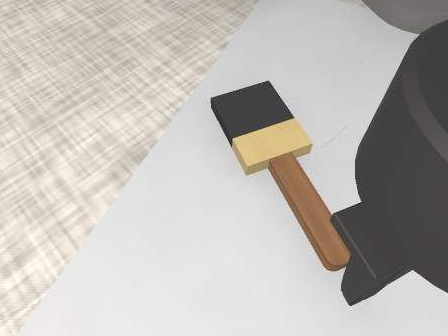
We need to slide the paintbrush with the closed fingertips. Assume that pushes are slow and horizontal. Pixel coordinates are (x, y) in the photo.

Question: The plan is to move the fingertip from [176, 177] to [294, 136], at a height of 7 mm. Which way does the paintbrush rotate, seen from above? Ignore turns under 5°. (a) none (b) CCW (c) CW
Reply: c
